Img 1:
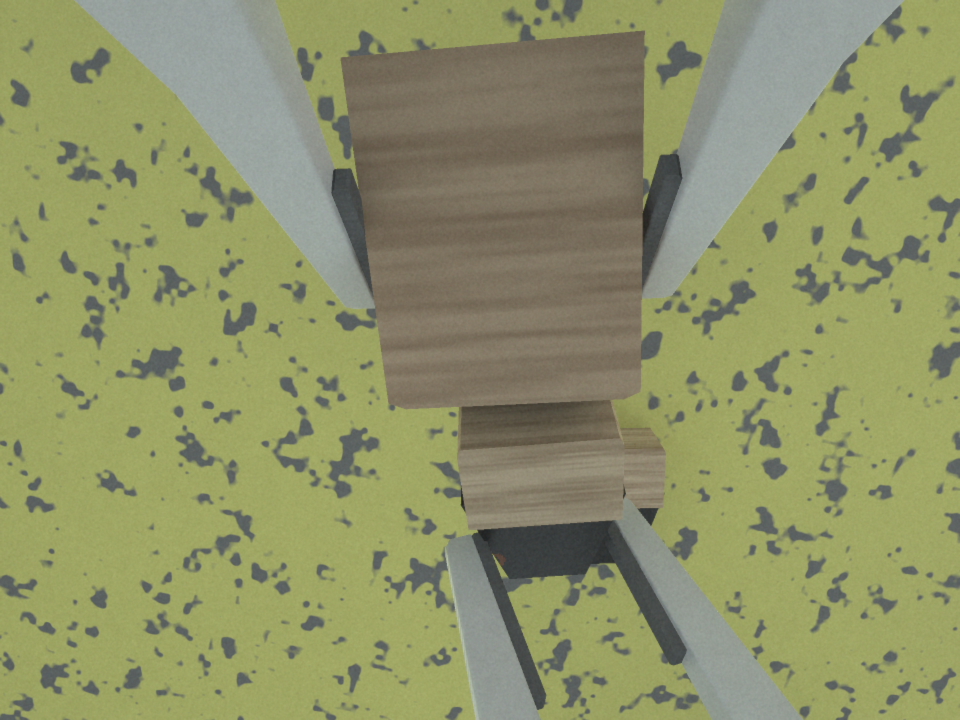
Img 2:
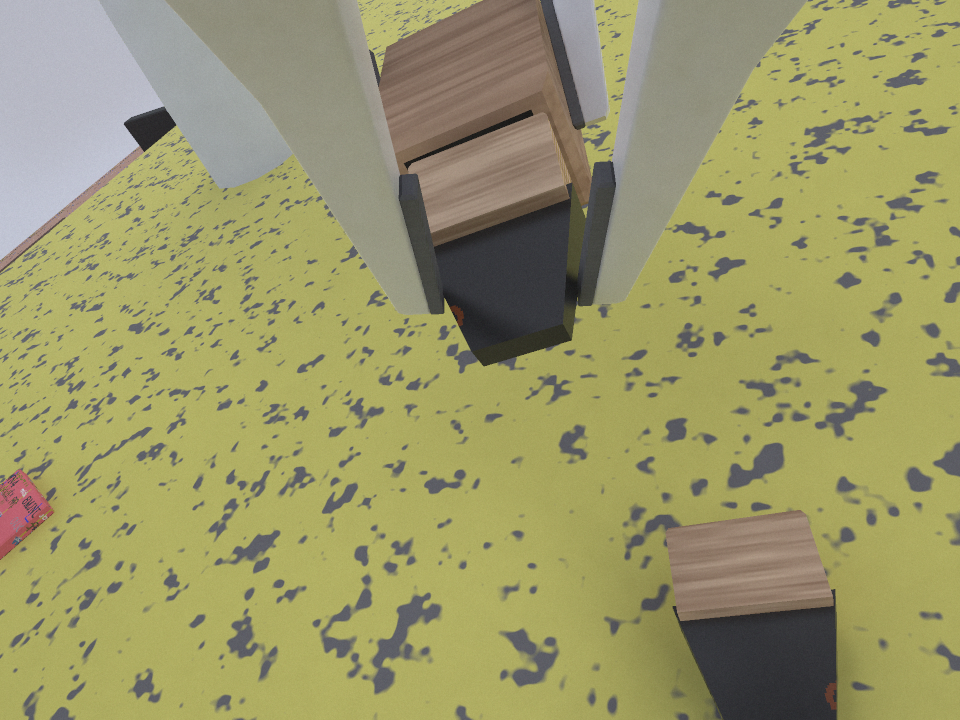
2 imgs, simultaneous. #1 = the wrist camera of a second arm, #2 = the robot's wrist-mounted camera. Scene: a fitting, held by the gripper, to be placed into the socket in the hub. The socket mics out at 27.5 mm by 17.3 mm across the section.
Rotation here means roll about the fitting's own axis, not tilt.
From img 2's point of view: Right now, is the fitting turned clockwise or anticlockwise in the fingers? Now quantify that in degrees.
Anticlockwise, 18 deg
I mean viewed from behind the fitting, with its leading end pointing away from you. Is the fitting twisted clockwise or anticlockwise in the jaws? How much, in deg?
Anticlockwise, 18 deg
